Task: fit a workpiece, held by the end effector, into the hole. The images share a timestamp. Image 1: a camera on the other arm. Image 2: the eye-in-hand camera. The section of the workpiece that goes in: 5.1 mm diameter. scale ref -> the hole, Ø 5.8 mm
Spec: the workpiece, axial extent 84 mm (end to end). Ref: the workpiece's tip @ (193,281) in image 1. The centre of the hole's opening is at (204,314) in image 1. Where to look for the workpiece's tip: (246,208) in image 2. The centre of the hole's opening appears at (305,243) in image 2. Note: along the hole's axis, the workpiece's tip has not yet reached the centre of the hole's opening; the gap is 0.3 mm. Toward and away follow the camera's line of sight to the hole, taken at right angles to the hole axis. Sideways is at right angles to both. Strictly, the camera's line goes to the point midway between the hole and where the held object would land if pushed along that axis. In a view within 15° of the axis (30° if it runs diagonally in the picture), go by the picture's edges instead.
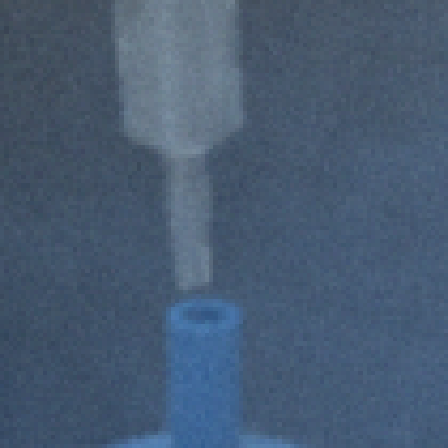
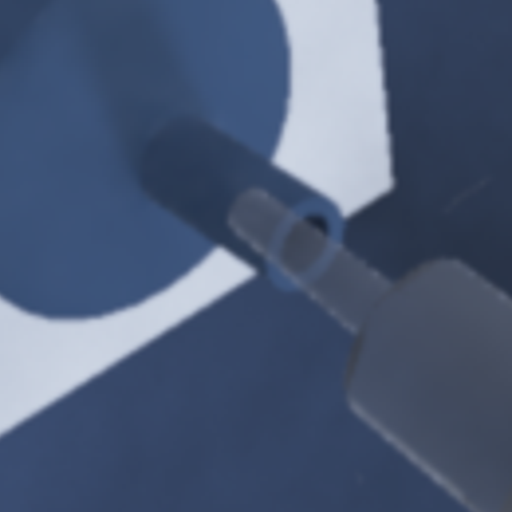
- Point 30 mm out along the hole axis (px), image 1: (204,83)
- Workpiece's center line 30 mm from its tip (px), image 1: (178,62)
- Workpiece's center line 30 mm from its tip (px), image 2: (480,392)
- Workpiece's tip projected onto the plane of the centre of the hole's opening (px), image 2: (244,207)
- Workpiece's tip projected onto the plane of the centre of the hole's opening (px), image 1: (193,284)
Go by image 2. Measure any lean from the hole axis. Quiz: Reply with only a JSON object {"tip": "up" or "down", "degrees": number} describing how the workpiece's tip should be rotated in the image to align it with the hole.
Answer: {"tip": "down", "degrees": 4}
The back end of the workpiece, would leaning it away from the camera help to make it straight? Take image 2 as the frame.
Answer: No
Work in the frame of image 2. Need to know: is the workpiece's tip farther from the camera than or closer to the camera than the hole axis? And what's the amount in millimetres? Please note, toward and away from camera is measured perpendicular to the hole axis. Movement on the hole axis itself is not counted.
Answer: Closer, 9.8 mm
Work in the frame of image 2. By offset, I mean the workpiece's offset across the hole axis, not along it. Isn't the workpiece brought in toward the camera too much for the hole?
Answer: Yes
